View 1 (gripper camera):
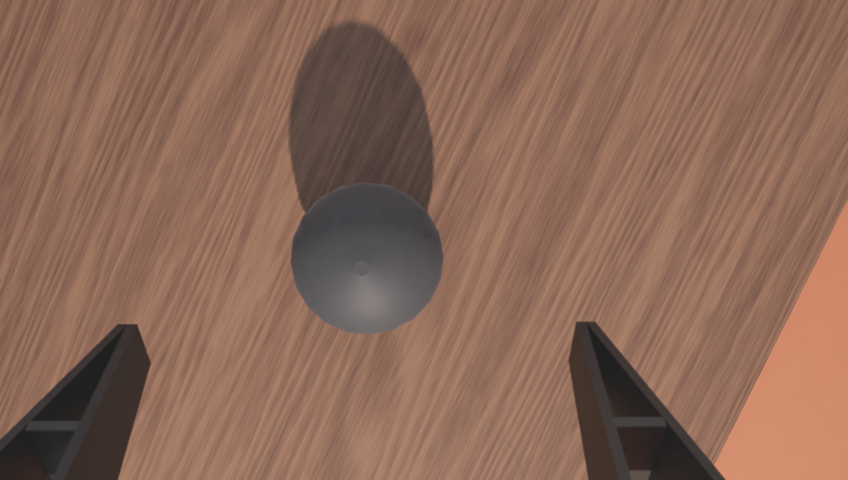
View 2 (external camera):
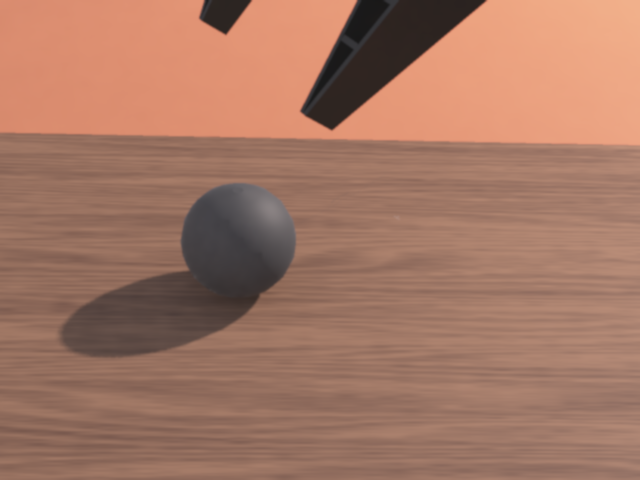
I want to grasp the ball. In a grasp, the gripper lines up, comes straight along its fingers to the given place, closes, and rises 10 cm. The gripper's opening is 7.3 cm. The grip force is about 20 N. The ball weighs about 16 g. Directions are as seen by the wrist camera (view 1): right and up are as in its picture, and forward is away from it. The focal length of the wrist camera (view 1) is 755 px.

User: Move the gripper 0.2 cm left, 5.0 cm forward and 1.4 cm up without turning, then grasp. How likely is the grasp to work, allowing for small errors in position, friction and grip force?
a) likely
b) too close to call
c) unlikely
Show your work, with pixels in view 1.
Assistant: Open fingertips: (216, 257) and (524, 256)
Their height above the table: 2.4 cm
Way in: clear.
The fingers overlap it by 1.5 cm from their tips.
Width at the pads: 3.5 cm
Once gripped, the pads press on it about 15° from head-on.
Weight: about 16 g
Center of mass: (367, 258)
The pads can hold that.
Answer: a

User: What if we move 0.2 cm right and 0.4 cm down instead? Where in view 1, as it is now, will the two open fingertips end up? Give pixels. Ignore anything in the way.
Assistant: (158, 364) and (586, 362)

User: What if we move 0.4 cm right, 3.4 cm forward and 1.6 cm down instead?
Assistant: (218, 397) and (557, 395)

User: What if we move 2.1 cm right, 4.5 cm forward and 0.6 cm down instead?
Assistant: (309, 344) and (626, 342)

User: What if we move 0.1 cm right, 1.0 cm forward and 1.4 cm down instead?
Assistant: (167, 413) and (564, 410)

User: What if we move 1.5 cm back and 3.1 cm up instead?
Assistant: (107, 148) and (591, 147)

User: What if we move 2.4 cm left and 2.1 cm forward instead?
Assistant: (61, 329) and (430, 327)
